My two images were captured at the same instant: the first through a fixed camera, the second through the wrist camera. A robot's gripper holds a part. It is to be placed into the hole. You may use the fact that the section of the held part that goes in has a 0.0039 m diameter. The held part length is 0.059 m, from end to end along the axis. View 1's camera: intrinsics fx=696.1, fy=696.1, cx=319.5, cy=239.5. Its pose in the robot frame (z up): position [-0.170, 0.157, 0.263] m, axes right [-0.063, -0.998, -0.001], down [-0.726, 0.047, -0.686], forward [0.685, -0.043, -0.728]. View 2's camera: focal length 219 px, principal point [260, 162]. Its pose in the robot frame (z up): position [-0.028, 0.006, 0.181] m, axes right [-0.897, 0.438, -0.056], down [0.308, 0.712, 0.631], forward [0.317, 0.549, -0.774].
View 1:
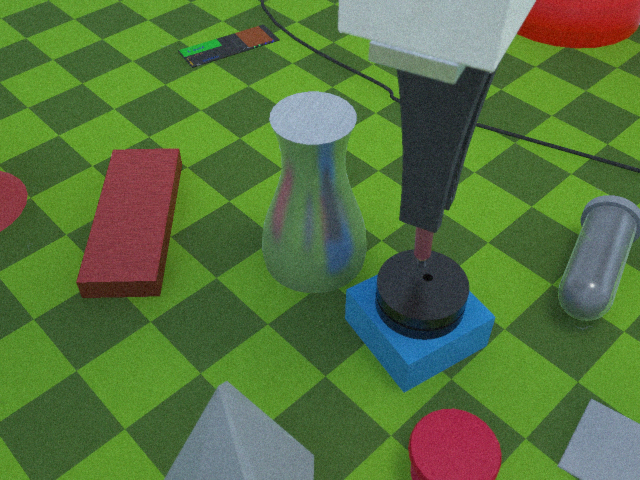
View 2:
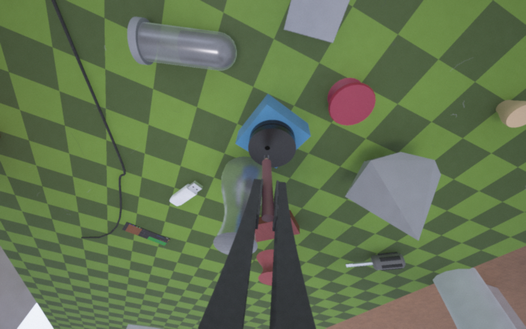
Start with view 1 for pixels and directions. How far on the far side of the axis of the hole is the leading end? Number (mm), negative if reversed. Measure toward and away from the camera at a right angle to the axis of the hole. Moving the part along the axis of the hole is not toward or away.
1.2

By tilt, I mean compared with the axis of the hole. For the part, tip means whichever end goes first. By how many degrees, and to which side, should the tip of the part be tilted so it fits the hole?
2° to the left

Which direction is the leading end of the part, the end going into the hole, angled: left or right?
right

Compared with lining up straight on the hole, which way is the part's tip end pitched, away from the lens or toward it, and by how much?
Away from the lens, 3°

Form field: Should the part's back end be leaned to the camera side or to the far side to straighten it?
The back end should be leaned 3° to the far side.

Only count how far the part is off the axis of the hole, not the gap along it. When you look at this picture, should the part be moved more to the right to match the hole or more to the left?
right

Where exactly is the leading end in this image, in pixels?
[421, 265]

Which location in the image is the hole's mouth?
[427, 277]

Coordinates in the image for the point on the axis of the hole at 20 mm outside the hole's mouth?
[433, 245]

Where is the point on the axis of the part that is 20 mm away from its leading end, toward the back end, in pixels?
[424, 233]

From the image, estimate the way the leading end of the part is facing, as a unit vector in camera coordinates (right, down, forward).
[0.04, 0.65, 0.75]

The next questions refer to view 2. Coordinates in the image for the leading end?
[266, 156]

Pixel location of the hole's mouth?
[267, 148]

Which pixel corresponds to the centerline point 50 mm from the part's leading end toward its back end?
[267, 206]

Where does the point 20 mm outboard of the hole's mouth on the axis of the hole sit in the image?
[266, 163]

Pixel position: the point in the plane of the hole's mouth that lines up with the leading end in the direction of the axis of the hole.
[266, 151]

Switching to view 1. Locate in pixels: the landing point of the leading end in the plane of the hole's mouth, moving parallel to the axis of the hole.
[419, 274]

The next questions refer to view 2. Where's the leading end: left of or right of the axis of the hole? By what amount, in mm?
left, 0.4 mm

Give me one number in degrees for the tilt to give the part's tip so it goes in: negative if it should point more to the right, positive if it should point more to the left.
-3°

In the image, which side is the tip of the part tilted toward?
Left
